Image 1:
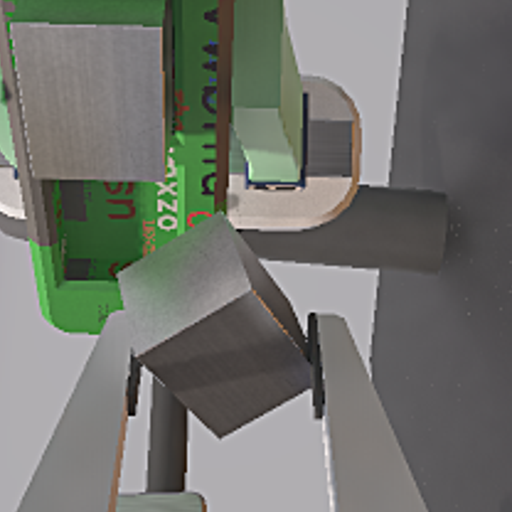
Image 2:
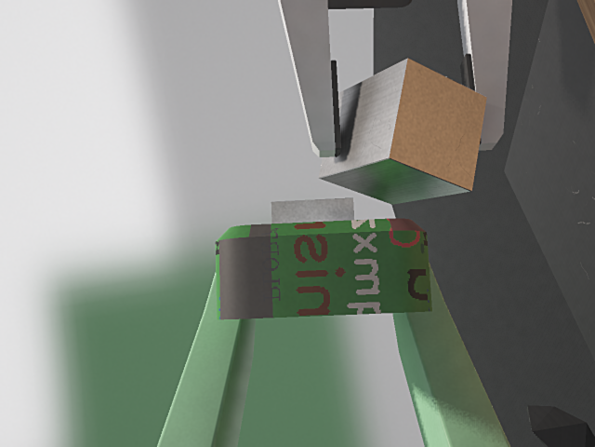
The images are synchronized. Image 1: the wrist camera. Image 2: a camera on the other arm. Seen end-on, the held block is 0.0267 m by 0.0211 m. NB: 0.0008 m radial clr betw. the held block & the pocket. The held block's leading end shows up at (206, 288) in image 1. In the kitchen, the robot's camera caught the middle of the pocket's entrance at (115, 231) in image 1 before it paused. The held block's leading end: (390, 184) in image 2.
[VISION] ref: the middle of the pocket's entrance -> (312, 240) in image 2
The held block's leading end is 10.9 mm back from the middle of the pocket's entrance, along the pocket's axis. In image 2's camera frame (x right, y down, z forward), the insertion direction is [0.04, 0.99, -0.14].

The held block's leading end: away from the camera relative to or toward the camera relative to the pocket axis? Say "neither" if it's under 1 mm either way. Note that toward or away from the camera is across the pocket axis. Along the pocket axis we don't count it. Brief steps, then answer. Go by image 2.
Image 2: leading end at (390, 184), pocket at (312, 240)
Image 1: leading end at (206, 288), pocket at (115, 231)
Let g be the gap along the axis, d the offset away from image 2's camera, and s the offset to the right in image 2
s ≈ 17.4 mm
In image 2 it looks 11.2 mm out along the axis: 0.99 g - 0.11 d + 0.01 s = 11.2
In image 1 it looks 7.3 mm out along the axis: 0.65 g - 0.75 d - 0.1 s = 7.3
Solving: g = 10.8 mm, d = -2.7 mm
Answer: toward
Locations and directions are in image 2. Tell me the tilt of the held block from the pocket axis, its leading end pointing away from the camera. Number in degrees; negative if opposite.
-4
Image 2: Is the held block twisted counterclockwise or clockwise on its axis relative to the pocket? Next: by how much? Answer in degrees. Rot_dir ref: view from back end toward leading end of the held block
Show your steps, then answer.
Across its leading end, its midline runs from (350, 169) to (428, 198)
Matched to the pocket, that would run from (342, 175) to (439, 194)
So it's rolled about 31° counterclockwise
Answer: counterclockwise, 31°
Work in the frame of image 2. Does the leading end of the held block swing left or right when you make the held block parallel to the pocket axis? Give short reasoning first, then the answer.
Leading end at (390, 184)
20 mm back along its center line: (406, 98)
If it were straight, that would be at (385, 95)
The difference has a component of 22.0 px right
At about 4.6 px/mm, that's 22.0 / 4.6 = 4.8 mm
Its back end leans asin(4.8 / 20) = 14° that way, so its leading end points left
Answer: right
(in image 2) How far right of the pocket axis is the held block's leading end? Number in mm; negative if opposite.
17.4
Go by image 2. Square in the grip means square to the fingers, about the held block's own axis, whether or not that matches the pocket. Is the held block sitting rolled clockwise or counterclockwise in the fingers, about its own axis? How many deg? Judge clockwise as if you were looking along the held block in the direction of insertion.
counterclockwise, 30°
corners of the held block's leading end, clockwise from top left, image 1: (116, 273), (220, 209), (290, 301), (194, 357)
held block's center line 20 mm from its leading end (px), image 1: (233, 366)
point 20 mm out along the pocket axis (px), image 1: (103, 308)
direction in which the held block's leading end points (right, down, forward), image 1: [-0.22, -0.62, 0.75]
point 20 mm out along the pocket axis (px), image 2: (308, 151)
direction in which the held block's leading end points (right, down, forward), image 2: [-0.21, 0.96, -0.19]
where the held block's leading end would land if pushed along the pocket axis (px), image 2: (393, 235)
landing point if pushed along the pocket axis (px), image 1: (208, 247)
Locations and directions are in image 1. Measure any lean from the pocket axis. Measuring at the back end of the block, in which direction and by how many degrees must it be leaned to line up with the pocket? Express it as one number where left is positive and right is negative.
+14°
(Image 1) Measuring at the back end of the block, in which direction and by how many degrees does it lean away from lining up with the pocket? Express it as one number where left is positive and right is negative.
-14°
